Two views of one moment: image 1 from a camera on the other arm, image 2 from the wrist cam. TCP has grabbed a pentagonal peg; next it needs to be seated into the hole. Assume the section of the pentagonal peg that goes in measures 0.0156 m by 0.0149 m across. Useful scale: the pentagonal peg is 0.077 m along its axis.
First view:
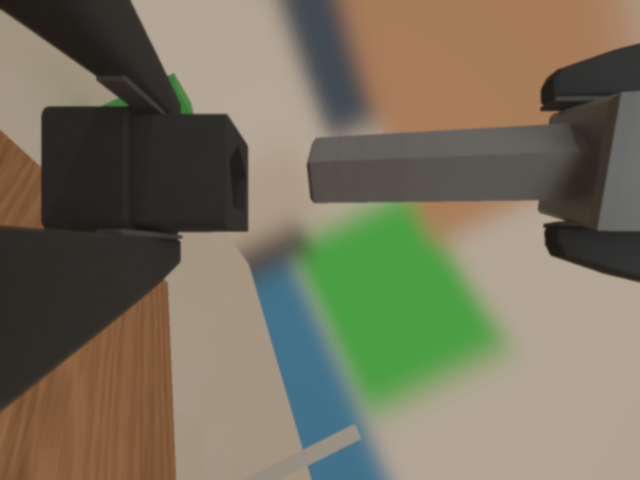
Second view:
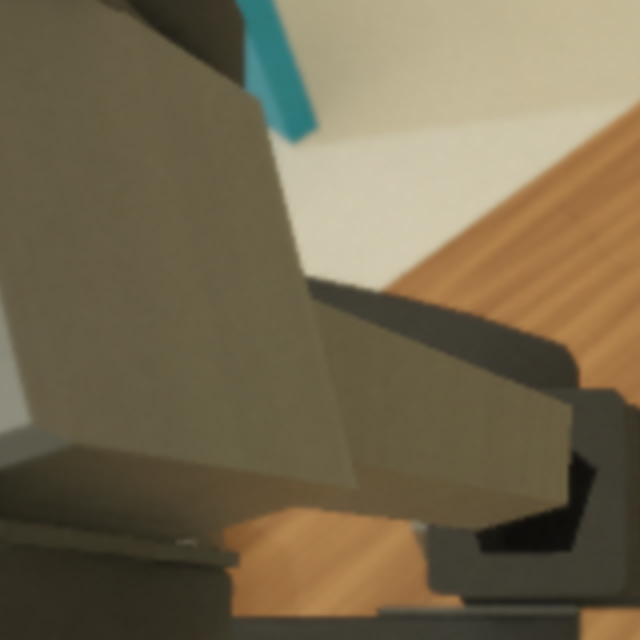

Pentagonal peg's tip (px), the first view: [313, 173]
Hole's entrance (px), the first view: [238, 180]
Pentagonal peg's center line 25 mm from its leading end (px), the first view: [421, 170]
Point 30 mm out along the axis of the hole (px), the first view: [366, 180]
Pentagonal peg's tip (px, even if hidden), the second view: [509, 453]
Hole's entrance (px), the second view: [525, 491]
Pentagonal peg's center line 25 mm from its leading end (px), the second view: [385, 419]
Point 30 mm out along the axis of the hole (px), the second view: [462, 457]
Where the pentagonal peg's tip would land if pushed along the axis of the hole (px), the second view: [540, 473]
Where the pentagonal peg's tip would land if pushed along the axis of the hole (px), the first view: [240, 173]
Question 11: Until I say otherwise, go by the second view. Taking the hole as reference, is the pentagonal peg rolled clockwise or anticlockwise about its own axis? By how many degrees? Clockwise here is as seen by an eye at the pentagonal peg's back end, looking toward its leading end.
14° anticlockwise
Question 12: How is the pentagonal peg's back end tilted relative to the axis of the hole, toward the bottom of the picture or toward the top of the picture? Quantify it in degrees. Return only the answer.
1° down
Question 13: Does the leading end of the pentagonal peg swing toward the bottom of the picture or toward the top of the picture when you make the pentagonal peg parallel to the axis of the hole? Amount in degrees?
1° down
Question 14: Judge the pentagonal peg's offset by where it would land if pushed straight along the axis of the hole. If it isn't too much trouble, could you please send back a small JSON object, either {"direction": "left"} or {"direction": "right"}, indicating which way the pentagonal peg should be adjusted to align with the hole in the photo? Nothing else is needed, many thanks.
{"direction": "left"}
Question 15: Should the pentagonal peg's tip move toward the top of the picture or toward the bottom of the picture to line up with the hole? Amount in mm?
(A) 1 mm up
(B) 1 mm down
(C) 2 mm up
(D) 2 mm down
D
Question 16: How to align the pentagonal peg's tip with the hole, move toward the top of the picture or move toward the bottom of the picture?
Down
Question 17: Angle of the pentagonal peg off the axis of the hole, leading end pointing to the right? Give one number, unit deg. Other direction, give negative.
+12
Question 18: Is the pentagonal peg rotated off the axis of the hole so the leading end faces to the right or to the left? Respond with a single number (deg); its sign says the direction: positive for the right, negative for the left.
+12
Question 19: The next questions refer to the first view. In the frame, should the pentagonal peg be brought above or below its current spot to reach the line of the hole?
Below
